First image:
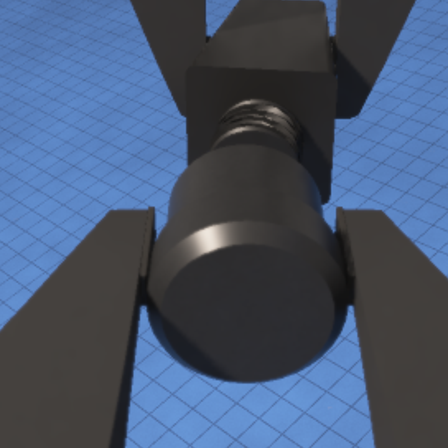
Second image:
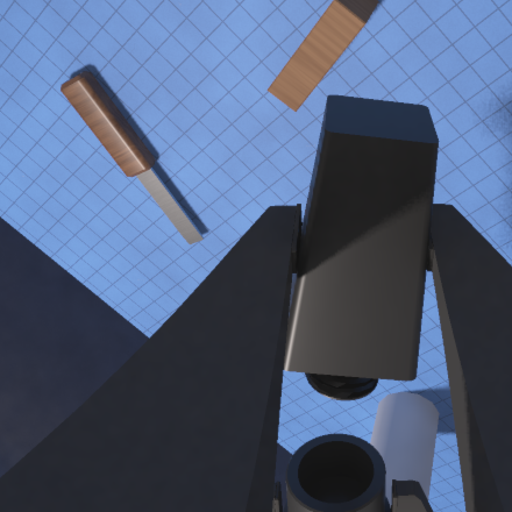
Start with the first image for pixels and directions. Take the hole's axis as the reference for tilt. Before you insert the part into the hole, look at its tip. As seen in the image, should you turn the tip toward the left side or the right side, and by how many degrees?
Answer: The right side, 7.2 degrees
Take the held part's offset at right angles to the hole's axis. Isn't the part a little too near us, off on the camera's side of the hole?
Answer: No
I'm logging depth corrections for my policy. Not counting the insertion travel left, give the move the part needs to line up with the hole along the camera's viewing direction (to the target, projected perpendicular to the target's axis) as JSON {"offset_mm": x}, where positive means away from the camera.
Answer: {"offset_mm": -5.6}
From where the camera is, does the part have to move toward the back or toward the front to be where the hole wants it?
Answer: front
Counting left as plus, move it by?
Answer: 1.4 mm
